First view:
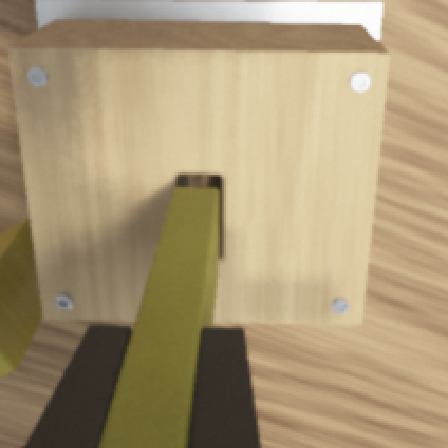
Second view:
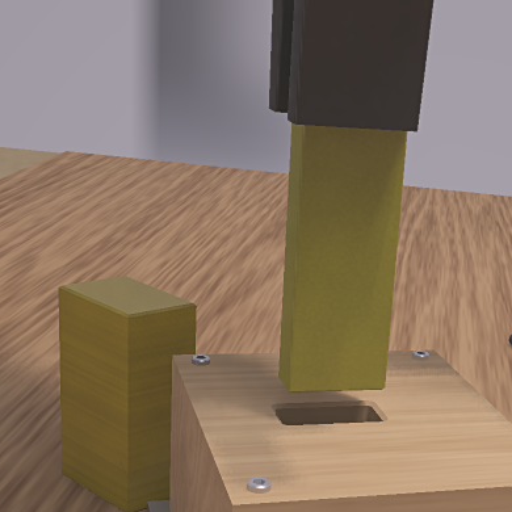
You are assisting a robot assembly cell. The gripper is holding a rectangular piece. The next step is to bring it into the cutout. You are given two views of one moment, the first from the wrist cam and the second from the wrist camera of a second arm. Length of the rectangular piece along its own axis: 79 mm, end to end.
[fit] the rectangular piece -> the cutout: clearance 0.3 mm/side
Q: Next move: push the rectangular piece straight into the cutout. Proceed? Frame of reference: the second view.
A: Yes. It's lined up and straight, so guide it straight in.
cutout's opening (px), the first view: (199, 219)
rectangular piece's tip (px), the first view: (196, 231)
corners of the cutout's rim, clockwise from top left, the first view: (175, 174), (222, 175), (222, 262), (177, 261)
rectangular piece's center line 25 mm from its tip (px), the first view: (186, 290)
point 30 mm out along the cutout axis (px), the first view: (189, 287)
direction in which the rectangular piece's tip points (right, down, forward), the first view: [0.02, -0.44, 0.90]
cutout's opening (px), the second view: (329, 412)
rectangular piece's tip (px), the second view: (331, 383)
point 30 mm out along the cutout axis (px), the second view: (339, 269)
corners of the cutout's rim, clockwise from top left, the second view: (273, 405), (371, 401), (385, 419), (284, 424)
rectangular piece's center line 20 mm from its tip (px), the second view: (338, 287)
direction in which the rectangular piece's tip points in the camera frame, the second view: [-0.09, 0.94, 0.34]
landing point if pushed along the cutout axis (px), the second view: (329, 412)
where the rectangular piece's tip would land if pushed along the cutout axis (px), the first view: (198, 219)
